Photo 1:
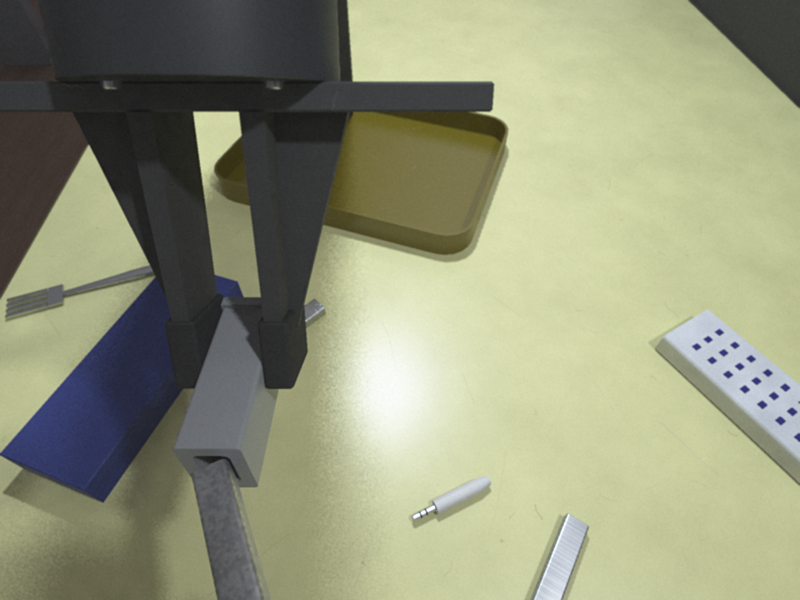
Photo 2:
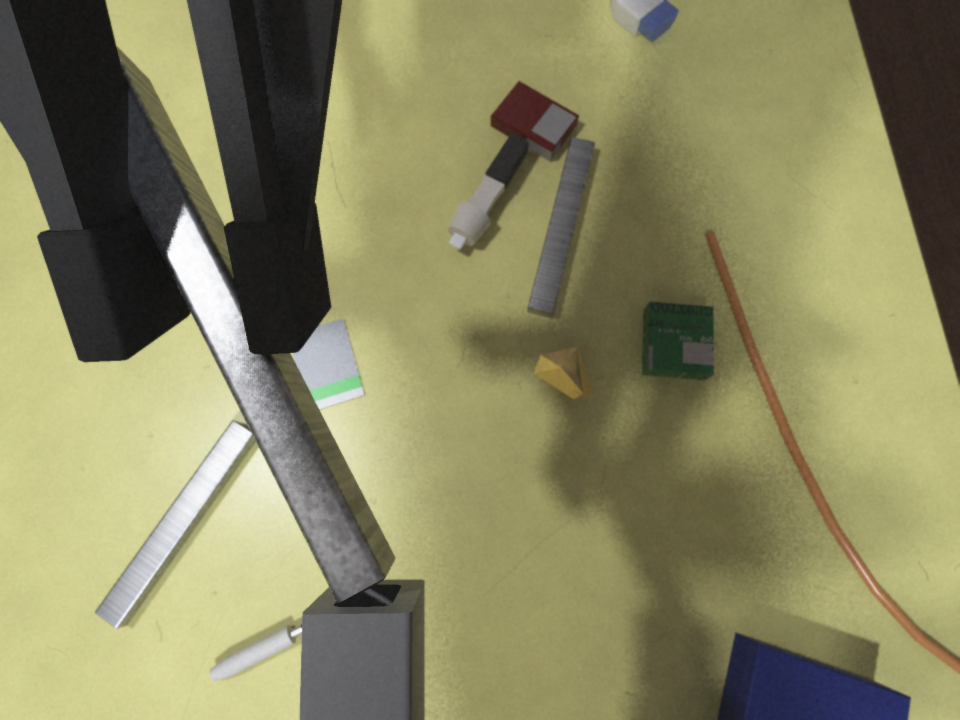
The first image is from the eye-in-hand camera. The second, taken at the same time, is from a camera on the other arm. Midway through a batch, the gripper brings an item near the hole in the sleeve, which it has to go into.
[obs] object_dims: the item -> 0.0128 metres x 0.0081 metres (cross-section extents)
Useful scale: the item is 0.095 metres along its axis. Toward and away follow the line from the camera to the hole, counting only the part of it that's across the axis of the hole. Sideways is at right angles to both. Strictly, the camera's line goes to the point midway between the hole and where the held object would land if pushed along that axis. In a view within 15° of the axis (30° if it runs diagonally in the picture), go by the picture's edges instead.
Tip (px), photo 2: (369, 580)
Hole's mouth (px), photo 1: (217, 469)
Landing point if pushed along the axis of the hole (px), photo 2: (368, 595)
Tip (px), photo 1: (215, 477)
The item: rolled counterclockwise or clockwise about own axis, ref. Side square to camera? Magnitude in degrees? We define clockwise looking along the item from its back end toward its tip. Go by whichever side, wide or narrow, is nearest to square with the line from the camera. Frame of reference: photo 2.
Clockwise, 16 degrees
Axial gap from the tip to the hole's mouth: 2.2 mm
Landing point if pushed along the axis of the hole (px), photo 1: (217, 468)
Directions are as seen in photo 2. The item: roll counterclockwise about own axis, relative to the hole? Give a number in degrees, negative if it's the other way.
-1
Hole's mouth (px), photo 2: (369, 594)
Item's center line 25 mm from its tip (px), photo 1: (240, 581)
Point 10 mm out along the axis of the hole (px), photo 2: (370, 529)
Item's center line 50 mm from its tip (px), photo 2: (227, 302)
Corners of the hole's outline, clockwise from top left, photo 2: (351, 584), (402, 584), (390, 606), (331, 607)
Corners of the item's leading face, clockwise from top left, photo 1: (189, 471), (226, 456), (238, 483), (205, 498)
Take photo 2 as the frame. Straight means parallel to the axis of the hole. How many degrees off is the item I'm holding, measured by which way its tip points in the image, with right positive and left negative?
28°
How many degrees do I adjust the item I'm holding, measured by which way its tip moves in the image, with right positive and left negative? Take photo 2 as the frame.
-28°
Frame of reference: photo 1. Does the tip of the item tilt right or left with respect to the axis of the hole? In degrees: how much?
Left, 24 degrees
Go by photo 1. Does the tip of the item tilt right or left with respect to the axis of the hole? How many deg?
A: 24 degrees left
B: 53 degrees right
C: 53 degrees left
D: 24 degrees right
A
